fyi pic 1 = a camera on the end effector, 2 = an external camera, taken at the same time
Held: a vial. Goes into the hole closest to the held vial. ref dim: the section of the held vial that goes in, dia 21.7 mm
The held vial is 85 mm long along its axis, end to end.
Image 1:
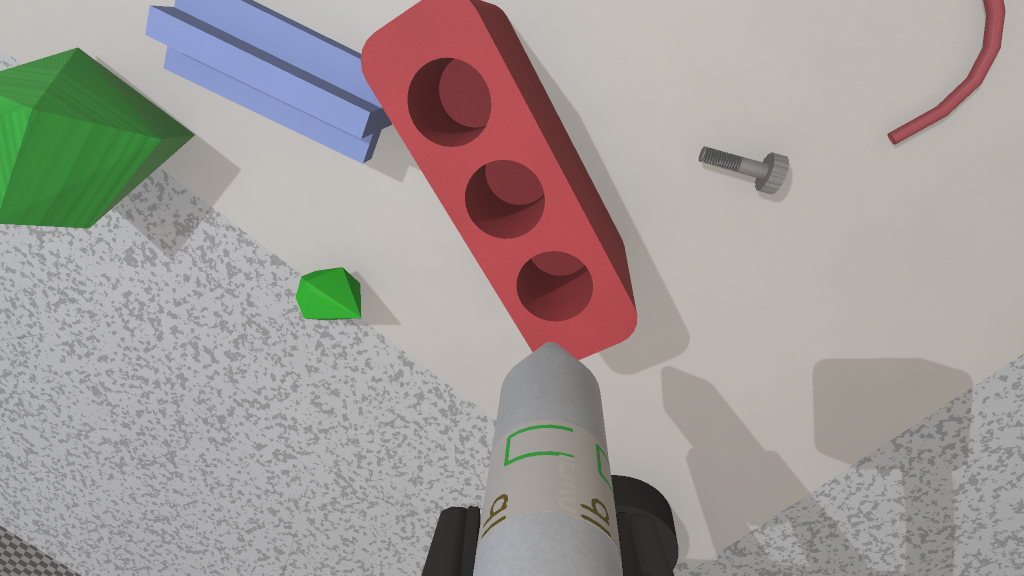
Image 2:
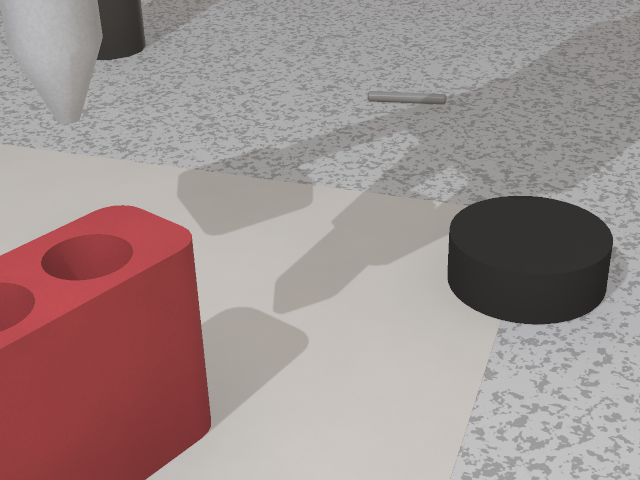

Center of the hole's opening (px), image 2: (87,256)
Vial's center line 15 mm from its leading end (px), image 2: (58,60)

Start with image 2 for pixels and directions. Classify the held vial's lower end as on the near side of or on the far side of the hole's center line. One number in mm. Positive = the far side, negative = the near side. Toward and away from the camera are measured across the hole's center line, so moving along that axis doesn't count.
1

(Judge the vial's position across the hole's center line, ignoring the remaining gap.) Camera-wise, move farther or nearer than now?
Nearer
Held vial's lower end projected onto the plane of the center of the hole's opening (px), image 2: (90,253)
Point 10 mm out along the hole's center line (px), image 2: (81,222)
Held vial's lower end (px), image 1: (551,351)
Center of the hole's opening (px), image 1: (554,287)

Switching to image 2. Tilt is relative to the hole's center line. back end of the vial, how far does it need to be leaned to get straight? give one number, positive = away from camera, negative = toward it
-3°

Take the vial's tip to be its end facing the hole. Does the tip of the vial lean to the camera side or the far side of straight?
It leans to the camera side, by 3°.
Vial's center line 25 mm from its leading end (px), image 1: (550,411)
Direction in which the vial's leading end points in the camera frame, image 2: [0.04, 0.89, 0.46]
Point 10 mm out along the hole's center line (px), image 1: (552,300)
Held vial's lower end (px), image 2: (68,120)
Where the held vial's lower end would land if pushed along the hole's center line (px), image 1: (557,290)

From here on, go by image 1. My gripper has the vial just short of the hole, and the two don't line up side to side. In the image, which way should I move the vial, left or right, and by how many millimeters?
Left, 1 mm

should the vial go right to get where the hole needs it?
no
